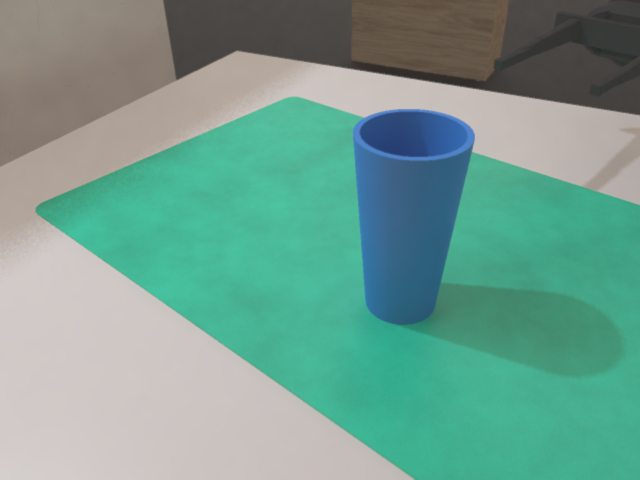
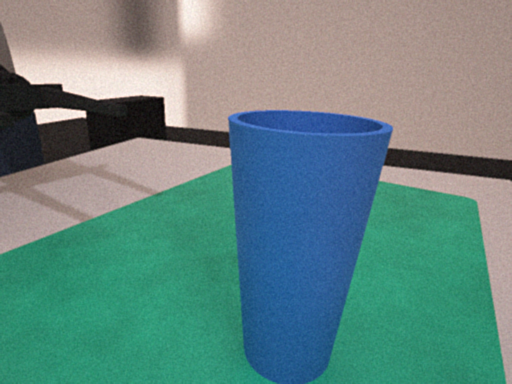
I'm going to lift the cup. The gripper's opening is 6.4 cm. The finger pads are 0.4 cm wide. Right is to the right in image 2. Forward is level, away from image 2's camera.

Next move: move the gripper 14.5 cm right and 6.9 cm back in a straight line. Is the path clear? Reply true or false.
false
